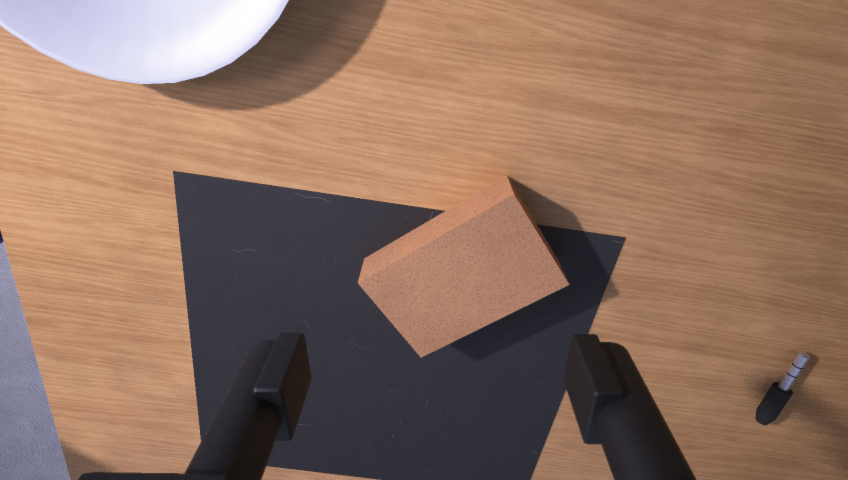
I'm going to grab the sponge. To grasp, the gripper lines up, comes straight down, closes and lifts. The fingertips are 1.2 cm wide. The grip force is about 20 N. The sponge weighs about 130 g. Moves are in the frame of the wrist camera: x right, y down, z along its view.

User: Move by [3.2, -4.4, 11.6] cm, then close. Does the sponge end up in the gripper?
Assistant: No.

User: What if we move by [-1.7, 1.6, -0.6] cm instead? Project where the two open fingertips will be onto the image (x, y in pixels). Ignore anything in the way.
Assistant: [231, 431] and [502, 434]

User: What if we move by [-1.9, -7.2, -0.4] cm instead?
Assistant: [225, 57] and [490, 54]

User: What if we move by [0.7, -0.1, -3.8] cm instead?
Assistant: [297, 406] and [685, 410]

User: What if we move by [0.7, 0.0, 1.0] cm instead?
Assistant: [342, 347] and [580, 348]
